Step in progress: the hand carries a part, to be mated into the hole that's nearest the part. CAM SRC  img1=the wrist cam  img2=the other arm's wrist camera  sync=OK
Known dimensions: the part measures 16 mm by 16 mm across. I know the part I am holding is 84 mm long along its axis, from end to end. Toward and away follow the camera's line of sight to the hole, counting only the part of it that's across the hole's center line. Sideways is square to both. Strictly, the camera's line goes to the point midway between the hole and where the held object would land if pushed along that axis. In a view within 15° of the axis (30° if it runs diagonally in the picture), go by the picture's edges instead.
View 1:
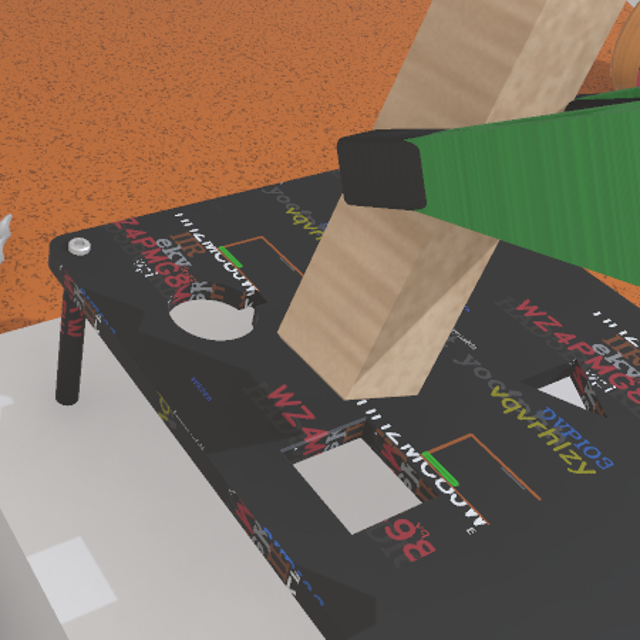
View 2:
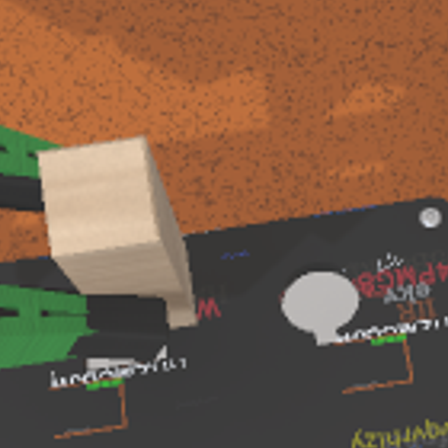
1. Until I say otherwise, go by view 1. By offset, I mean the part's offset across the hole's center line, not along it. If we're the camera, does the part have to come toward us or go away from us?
toward us
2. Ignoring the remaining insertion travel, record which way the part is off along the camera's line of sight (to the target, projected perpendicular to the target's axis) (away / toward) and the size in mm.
Away, 5.6 mm
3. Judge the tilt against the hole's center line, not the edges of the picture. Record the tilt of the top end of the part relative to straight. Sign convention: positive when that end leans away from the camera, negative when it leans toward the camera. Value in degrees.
15°
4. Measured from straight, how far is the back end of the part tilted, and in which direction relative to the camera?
15°, away from the camera
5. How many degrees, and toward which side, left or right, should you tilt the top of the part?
10 degrees, left
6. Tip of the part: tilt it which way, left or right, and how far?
10° to the right
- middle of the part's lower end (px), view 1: [345, 366]
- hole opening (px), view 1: [359, 472]
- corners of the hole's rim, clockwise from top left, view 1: [282, 450], [365, 418], [438, 494], [352, 533]
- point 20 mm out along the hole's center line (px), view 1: [387, 373]
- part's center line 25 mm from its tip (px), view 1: [416, 224]
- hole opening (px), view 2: [122, 327]
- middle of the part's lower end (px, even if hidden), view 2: [151, 291]
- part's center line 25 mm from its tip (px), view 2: [138, 268]
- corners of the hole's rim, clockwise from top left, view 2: [79, 298], [158, 285], [166, 357], [85, 370]
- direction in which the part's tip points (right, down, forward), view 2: [-0.05, 0.15, 0.99]
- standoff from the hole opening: 14.2 mm
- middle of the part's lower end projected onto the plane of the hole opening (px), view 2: [162, 323]
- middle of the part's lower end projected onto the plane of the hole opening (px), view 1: [328, 434]
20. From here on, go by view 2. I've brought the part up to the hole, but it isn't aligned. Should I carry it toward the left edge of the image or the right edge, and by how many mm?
The left edge, 7.9 mm
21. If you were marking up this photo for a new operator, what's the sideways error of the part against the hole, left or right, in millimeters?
Right, 7.9 mm
